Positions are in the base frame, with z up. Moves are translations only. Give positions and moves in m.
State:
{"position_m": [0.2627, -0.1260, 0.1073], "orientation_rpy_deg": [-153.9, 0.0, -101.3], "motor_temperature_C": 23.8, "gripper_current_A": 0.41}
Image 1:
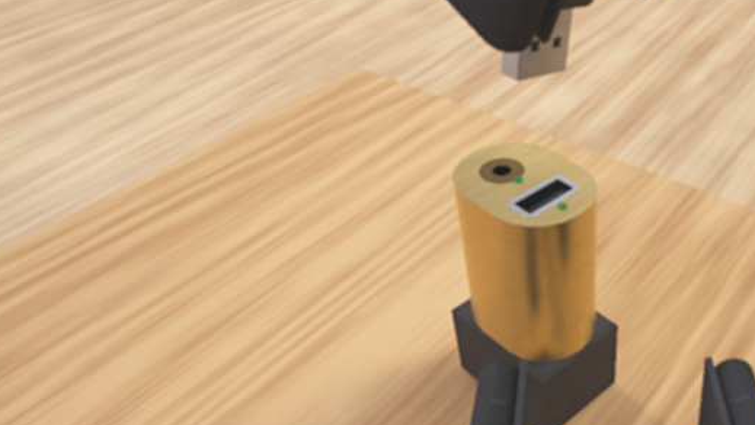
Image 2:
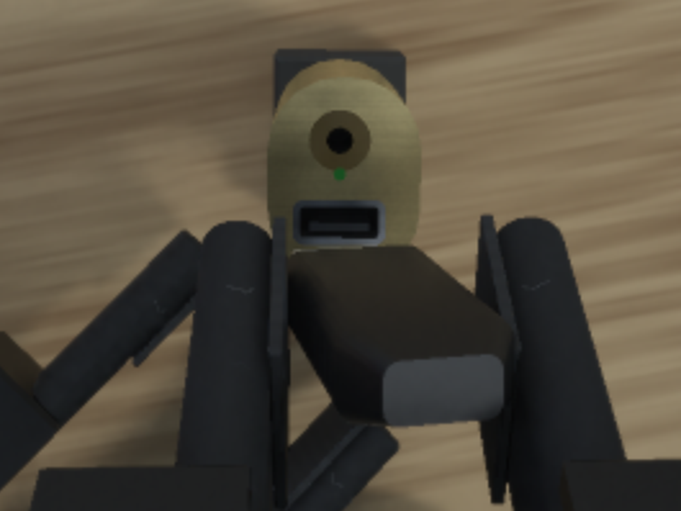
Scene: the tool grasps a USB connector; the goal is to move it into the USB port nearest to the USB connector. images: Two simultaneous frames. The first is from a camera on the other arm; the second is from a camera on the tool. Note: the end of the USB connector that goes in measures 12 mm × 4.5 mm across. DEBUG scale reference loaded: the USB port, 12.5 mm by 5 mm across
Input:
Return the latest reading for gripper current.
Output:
0.41 A
